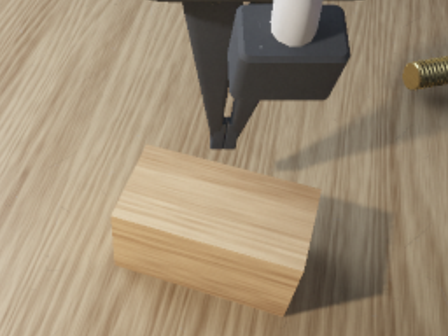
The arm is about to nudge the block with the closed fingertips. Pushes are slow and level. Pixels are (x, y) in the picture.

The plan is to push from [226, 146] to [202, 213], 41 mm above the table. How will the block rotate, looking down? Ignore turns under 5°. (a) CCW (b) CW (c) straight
a
